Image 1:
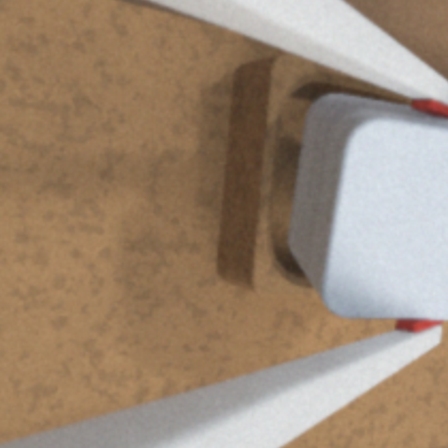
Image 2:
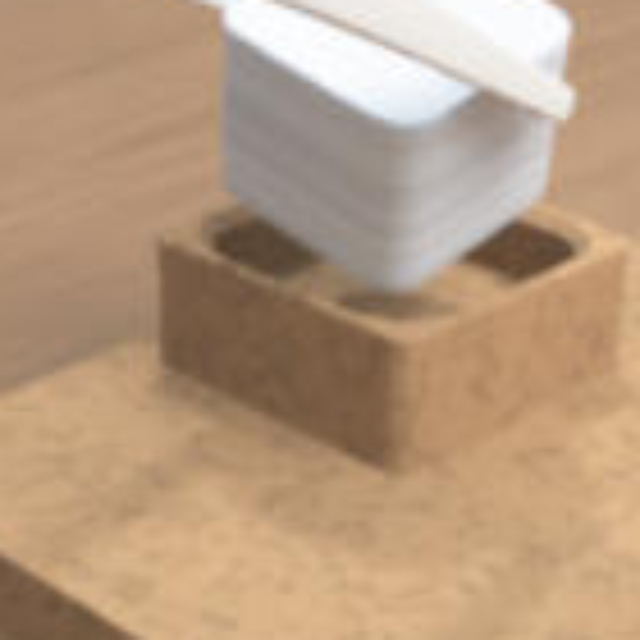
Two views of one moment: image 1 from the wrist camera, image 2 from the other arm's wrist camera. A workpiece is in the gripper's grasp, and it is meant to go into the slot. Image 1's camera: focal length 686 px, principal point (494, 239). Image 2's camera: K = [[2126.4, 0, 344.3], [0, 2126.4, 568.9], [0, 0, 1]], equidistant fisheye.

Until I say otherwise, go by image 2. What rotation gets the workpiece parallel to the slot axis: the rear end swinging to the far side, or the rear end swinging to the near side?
far side

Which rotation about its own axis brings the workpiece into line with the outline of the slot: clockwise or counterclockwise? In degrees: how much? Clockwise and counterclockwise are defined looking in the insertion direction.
1.7 deg clockwise

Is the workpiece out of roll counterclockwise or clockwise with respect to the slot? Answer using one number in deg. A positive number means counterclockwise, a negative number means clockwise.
1.7

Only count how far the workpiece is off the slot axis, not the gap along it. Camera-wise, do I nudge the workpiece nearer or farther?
farther

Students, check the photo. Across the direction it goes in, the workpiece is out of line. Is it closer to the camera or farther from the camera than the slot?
Closer

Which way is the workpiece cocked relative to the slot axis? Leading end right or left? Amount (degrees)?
2.6 deg left

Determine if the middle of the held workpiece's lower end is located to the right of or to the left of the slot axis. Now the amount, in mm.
2 mm left

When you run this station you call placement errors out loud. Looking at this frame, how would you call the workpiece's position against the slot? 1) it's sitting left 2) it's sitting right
1
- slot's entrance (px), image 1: (369, 187)
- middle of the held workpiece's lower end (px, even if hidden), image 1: (380, 187)
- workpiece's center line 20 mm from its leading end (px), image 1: (411, 212)
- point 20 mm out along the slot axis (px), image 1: (418, 190)
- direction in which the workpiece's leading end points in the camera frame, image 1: [-0.46, -0.32, 0.83]
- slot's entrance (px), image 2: (394, 234)
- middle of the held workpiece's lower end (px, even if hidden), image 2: (382, 182)
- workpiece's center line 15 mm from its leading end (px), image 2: (389, 105)
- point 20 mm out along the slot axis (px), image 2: (398, 112)
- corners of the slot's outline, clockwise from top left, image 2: (184, 232), (386, 158), (602, 239), (403, 325)
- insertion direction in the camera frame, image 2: [-0.02, 0.84, 0.54]
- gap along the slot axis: 9 mm
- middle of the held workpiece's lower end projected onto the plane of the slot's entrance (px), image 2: (380, 239)
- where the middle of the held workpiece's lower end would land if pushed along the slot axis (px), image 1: (359, 185)
